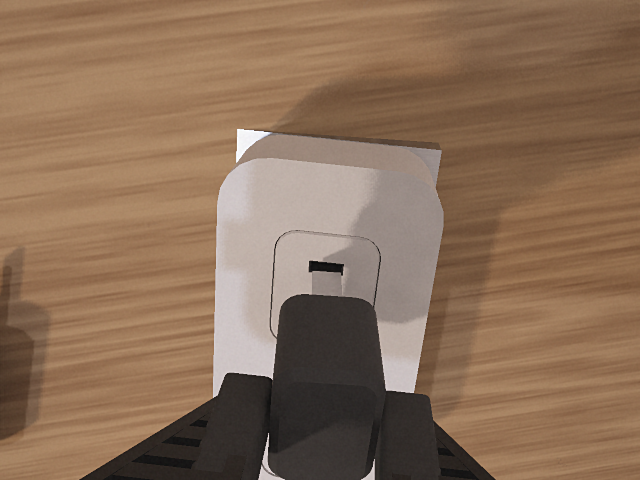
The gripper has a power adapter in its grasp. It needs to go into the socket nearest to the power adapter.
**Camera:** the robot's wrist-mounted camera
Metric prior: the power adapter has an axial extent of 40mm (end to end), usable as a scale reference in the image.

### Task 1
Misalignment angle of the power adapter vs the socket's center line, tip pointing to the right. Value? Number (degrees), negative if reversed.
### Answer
-5
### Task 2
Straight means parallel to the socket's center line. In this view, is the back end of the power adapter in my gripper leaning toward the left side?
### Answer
No
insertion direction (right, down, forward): [0.06, -0.38, 0.92]
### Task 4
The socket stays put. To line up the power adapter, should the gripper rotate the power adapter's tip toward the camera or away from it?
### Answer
Rotate the tip 6° away from the camera.
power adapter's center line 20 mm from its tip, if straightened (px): (317, 346)
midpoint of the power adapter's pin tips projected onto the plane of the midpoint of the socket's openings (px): (324, 293)
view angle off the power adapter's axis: 35 deg
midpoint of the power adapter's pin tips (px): (323, 297)
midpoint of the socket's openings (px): (323, 293)
